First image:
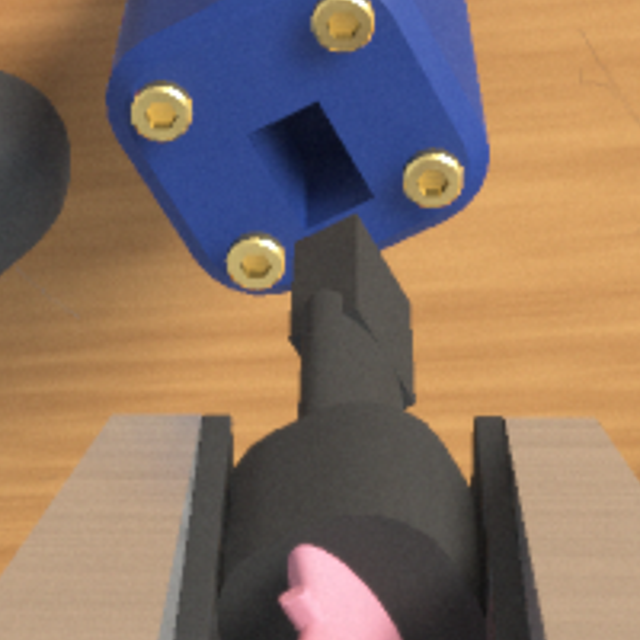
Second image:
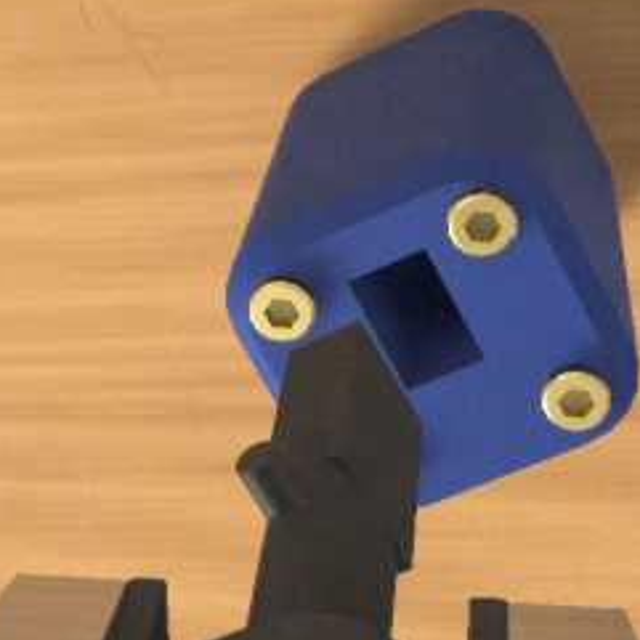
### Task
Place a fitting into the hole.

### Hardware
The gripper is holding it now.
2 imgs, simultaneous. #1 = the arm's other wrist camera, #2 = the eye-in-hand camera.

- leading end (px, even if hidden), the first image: [352, 270]
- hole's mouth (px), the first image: [311, 166]
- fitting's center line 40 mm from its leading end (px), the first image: [351, 564]
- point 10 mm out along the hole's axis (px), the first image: [310, 222]
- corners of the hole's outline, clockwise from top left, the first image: [246, 135], [317, 100], [375, 197], [305, 230]
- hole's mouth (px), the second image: [416, 320]
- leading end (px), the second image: [356, 383]
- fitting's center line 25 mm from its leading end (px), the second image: [323, 626]
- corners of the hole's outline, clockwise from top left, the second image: [346, 282], [425, 248], [485, 359], [407, 391]
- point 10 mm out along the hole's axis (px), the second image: [408, 385]
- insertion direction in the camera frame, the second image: [0.11, -0.32, 0.94]
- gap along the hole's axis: 14 mm
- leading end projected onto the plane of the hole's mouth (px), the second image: [373, 293]
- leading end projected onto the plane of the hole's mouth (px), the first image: [350, 189]
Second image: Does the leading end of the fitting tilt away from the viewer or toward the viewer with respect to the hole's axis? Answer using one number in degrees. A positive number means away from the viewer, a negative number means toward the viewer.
-2
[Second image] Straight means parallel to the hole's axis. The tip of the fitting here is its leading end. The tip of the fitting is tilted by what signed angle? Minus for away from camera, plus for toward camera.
+2°
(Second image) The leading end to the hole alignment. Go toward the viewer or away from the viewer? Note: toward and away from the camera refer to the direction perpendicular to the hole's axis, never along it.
away
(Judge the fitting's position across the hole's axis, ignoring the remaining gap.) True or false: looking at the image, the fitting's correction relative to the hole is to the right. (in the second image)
True
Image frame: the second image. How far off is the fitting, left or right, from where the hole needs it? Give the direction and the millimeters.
4 mm left
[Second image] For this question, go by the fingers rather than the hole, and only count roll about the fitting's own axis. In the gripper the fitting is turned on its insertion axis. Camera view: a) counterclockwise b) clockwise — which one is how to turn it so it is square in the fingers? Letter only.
b
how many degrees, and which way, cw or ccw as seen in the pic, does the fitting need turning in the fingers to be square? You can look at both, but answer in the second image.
29° cw
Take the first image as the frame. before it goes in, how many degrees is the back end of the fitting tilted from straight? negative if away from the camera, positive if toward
+2°
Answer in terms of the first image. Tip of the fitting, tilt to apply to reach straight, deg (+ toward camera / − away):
2°
